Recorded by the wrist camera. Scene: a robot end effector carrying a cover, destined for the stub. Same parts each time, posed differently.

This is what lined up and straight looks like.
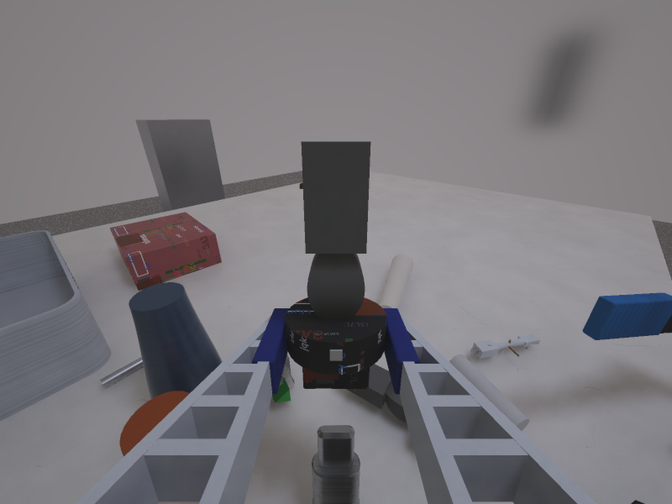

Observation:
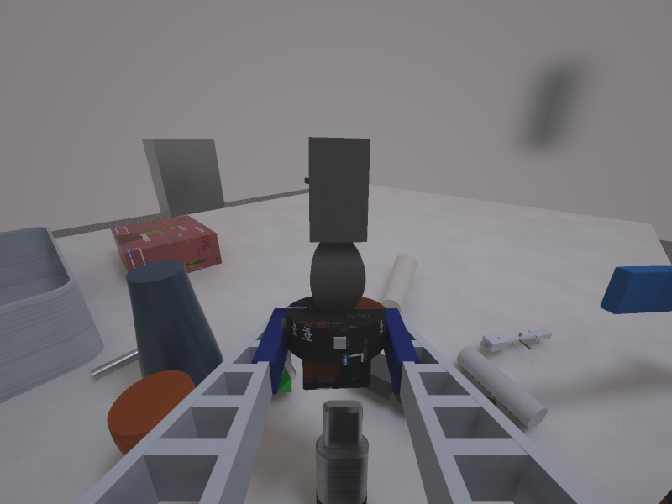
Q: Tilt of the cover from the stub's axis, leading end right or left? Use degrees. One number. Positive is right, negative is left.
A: 0
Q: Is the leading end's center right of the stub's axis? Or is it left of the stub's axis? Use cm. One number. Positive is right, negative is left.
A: -0.3
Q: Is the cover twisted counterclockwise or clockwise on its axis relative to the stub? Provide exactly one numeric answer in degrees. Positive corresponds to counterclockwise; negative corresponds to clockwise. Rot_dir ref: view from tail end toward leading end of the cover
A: +4
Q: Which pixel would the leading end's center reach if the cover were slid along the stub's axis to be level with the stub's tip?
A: (335, 403)

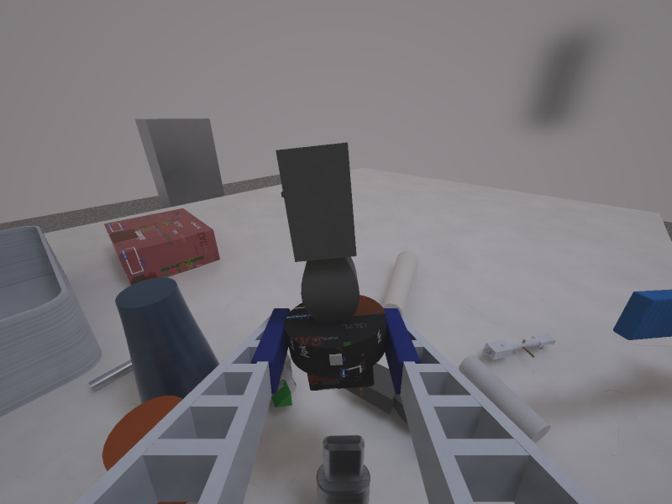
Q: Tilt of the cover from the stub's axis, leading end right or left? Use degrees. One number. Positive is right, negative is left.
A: +6
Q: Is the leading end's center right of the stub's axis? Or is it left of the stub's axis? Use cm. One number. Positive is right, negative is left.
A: -0.1
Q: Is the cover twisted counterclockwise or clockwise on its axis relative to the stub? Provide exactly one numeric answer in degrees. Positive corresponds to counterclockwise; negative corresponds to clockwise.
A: 0
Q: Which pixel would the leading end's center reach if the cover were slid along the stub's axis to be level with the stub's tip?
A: (341, 413)

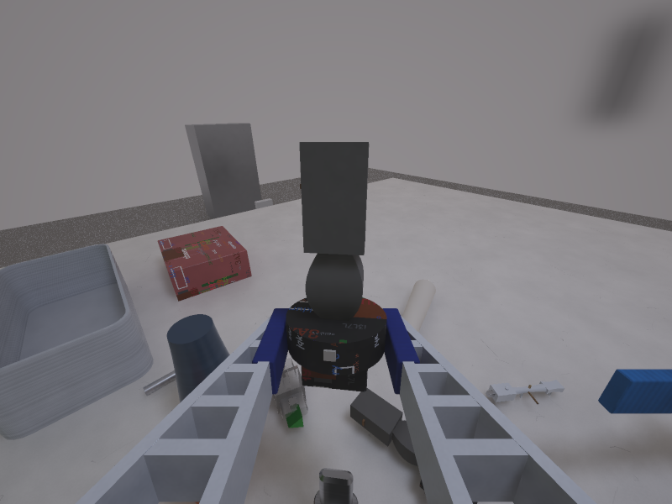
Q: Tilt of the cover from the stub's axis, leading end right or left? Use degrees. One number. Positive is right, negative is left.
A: 0
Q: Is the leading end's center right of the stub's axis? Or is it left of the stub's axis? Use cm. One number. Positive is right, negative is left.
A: 0.0
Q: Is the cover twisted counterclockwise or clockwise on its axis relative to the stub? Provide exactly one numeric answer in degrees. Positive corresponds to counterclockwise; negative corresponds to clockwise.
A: 0
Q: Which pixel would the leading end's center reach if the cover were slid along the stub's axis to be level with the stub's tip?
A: (335, 475)

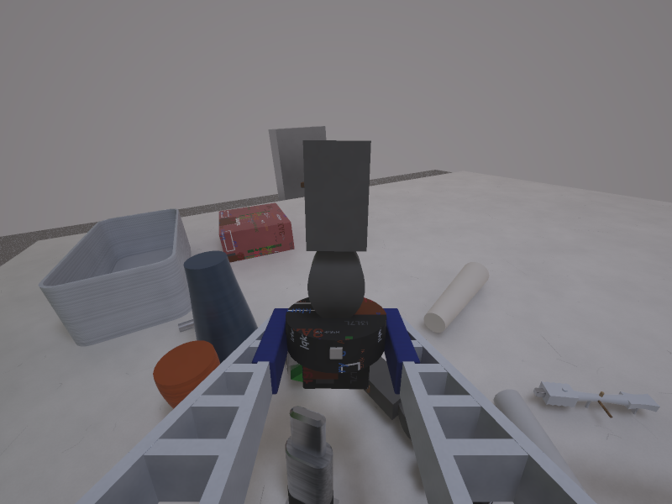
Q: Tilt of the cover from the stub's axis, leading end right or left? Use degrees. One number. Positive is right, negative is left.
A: 0
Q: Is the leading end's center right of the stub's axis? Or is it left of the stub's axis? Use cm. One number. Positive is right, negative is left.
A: +1.1
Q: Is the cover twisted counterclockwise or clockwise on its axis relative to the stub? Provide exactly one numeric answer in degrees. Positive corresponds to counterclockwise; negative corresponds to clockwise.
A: +22
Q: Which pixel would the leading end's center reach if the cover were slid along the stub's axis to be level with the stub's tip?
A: (335, 413)

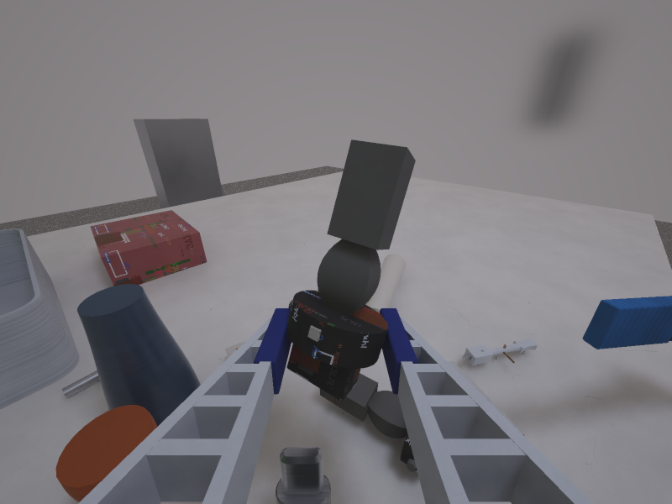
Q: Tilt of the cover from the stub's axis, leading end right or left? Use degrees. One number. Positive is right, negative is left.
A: -16
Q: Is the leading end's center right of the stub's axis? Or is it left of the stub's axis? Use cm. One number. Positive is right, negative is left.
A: +0.9
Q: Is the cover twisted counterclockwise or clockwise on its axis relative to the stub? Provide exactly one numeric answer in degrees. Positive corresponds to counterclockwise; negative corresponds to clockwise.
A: -28
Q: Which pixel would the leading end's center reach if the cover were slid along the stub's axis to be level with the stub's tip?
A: (322, 426)

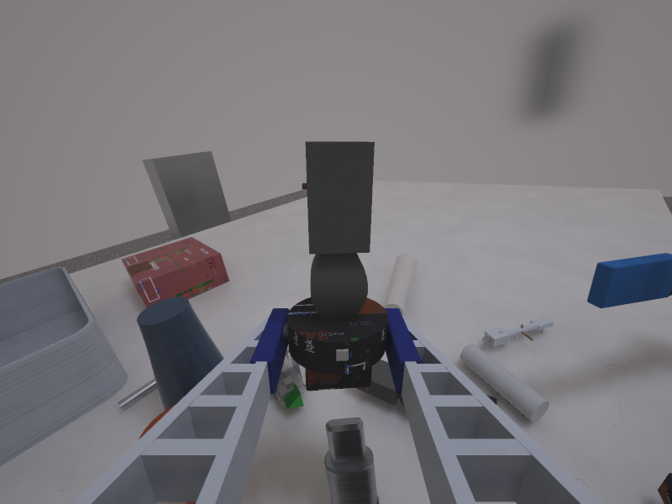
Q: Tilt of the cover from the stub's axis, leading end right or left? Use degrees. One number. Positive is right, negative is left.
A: -6
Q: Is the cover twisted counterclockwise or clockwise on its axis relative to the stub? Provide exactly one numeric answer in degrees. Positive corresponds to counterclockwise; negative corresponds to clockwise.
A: +5
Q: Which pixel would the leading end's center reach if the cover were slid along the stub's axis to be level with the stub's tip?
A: (344, 425)

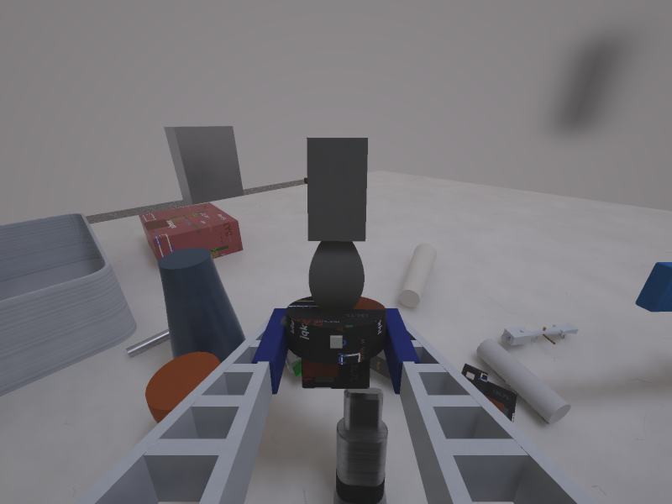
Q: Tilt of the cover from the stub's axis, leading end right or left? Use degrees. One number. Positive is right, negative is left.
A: 0
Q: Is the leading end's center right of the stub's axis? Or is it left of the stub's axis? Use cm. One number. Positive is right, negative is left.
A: -1.1
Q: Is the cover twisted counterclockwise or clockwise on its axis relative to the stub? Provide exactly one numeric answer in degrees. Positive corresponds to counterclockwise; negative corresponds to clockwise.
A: +4
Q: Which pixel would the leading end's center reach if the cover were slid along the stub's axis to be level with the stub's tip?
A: (335, 397)
